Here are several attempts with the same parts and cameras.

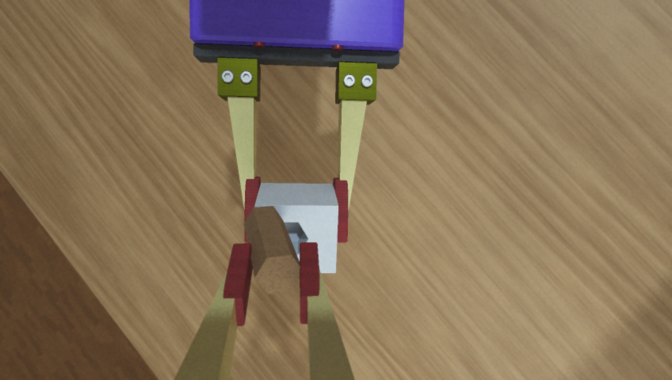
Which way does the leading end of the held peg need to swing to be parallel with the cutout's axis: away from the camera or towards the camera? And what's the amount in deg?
Away, 3.3°
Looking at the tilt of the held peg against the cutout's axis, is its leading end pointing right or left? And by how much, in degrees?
Left, 12.1°
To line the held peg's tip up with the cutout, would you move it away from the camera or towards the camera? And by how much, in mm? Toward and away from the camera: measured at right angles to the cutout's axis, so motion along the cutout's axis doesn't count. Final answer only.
Away, 7 mm
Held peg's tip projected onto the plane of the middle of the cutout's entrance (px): (264, 220)

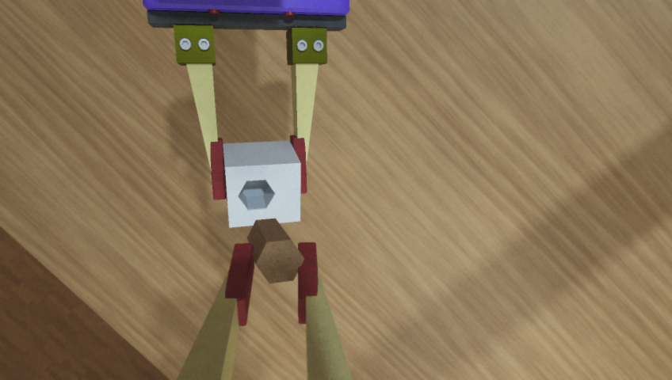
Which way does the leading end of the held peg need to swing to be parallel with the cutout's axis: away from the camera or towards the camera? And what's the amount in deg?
Towards, 18.1°
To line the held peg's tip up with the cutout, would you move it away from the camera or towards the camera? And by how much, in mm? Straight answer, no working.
Towards, 4 mm
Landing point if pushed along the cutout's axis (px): (259, 202)

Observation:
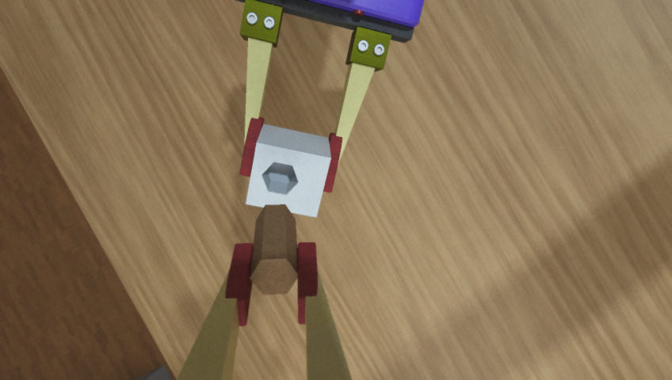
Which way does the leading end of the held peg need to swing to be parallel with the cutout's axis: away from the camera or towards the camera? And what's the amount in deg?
Away, 0.2°
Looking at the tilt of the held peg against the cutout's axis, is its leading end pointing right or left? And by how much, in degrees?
Left, 3.5°
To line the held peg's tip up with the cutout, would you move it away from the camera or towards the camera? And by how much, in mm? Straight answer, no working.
Towards, 6 mm
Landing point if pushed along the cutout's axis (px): (280, 191)

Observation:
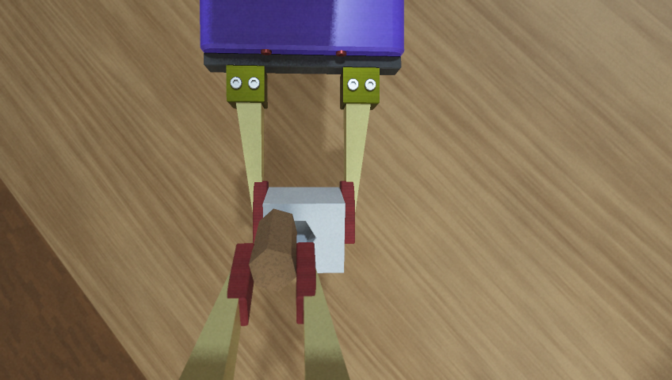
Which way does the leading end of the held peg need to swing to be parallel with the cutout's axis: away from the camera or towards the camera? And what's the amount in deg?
Away, 3.5°
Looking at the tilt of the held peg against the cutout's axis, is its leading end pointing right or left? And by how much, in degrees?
Left, 1.2°
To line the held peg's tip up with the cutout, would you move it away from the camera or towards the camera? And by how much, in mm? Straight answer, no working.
Away, 5 mm
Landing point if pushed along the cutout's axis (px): (278, 223)

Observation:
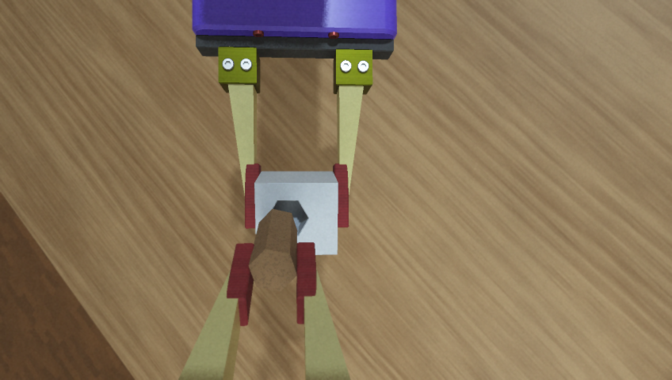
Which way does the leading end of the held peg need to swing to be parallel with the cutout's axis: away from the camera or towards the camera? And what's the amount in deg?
Away, 5.4°
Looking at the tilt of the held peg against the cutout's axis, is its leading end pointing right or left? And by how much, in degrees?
Left, 1.3°
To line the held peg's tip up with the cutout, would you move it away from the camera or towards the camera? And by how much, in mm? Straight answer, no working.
Towards, 3 mm
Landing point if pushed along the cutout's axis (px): (278, 224)

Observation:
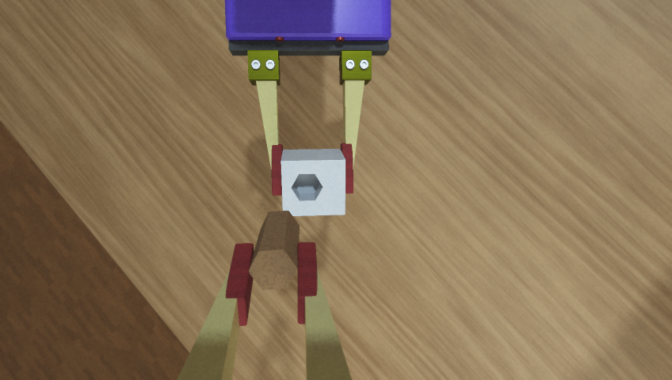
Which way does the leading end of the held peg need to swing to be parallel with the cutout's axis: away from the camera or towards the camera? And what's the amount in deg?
0.0°
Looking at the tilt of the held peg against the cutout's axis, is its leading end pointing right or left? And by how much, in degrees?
Right, 1.2°
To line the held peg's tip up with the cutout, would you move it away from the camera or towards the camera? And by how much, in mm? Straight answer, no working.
Towards, 1 mm
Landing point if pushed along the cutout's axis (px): (284, 188)
